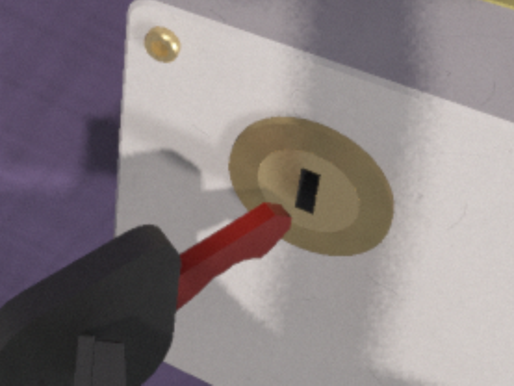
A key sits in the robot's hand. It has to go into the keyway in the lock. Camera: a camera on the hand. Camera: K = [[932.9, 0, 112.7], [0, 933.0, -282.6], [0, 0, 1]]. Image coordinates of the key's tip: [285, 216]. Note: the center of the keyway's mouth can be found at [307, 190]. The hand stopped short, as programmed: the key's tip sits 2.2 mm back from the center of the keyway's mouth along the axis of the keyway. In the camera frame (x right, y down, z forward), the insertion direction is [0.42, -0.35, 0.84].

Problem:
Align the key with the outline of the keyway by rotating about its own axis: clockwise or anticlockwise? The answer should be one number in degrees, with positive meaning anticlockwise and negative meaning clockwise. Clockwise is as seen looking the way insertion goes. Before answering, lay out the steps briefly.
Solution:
Across its tip, its midline runs from [279, 209] to [291, 222]
Matched to the keyway, that would run from [279, 209] to [291, 222]
So it's rolled about 0°
Answer: 0
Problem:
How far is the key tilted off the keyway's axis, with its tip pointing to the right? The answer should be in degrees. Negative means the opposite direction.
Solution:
32
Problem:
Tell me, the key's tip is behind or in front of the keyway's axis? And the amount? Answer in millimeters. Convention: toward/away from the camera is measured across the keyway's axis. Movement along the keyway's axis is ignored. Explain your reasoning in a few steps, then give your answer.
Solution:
Tip at [285, 216], keyway at [307, 190]
Gap along the axis ≈ 2.2 mm
Pushed straight in, it lands at [289, 202]
Its miss has a component of 18.1 px away from the viewer
Scale that way ≈ 5.52 px/mm
Offset = 18.1 / 5.52 = 3.3 mm
Answer: 3.3 mm behind
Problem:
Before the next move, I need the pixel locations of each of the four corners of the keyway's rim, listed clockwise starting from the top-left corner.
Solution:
[301, 166], [320, 174], [313, 214], [294, 206]
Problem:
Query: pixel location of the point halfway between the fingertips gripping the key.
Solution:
[29, 351]
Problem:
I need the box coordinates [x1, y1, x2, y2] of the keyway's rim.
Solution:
[294, 166, 320, 214]
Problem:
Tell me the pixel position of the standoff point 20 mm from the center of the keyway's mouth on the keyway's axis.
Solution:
[262, 336]
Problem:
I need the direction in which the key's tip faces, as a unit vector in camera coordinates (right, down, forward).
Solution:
[0.84, -0.20, 0.51]
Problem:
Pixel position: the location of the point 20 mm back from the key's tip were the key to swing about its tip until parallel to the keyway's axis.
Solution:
[236, 365]
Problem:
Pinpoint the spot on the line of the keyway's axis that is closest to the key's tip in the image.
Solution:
[303, 204]
